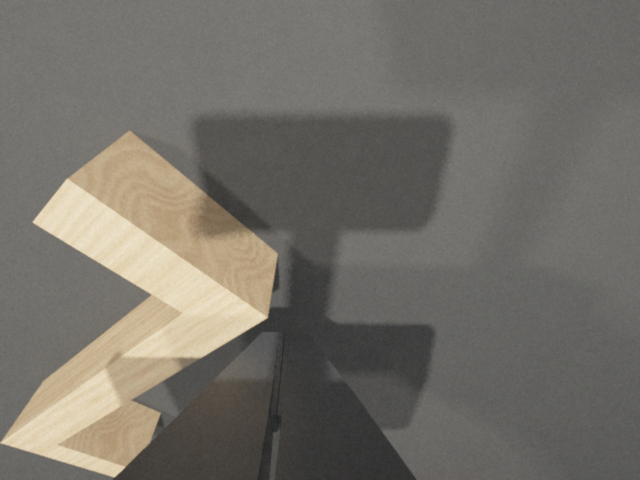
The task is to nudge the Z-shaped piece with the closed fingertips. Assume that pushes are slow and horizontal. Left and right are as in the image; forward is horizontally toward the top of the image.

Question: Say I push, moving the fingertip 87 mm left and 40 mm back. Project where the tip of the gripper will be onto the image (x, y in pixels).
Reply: [73, 400]

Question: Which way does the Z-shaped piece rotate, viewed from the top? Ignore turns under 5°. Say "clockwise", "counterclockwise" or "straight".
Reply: straight
